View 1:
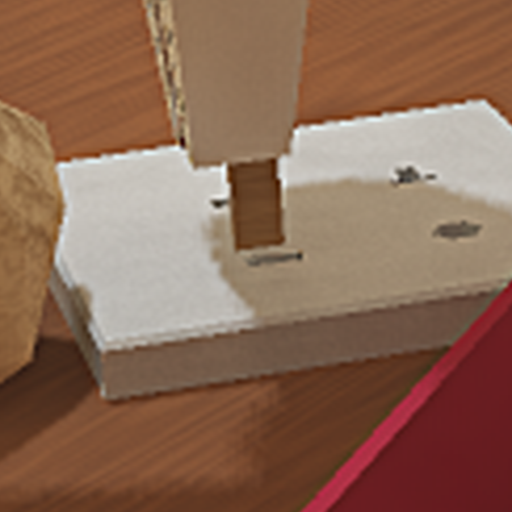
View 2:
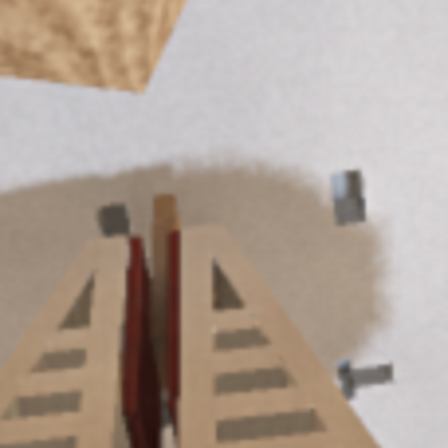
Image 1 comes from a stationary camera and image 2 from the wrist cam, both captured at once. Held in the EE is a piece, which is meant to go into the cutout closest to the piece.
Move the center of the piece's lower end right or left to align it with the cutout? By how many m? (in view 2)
Left, 0.0062 m

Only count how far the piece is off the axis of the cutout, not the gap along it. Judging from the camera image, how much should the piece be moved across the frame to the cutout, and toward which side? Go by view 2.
6.2 mm toward the left

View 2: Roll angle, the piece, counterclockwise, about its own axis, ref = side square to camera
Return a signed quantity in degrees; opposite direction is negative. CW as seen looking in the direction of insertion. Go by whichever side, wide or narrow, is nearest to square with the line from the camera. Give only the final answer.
8

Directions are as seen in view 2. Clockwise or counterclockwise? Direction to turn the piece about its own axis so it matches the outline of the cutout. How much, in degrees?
Counterclockwise, 1 degree

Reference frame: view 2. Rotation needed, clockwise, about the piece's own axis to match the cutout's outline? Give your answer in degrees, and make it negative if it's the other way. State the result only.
-1

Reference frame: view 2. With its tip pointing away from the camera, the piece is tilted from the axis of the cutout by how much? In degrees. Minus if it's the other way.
0

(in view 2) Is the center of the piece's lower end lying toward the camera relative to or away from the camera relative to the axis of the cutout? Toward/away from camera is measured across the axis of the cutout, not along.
Toward
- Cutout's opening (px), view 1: x=275, y=258
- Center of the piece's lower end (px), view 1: x=258, y=244
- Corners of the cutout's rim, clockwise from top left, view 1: x=245, y=258, x=299, y=250, x=304, y=257, x=250, y=266
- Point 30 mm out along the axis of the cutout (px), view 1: x=259, y=68
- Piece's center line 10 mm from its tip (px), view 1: x=253, y=183
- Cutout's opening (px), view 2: x=117, y=235
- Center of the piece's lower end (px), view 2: x=168, y=221
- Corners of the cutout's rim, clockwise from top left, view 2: x=96, y=209, x=125, y=204, x=137, y=261, x=110, y=265
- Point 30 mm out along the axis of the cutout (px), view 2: x=121, y=404
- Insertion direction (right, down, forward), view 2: [-0.04, -0.63, 0.77]
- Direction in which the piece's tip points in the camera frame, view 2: [0.00, -0.64, 0.77]
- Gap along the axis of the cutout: 0.0002 m
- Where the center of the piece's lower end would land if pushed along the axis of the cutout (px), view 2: x=168, y=220
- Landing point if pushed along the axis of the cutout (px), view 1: x=258, y=245
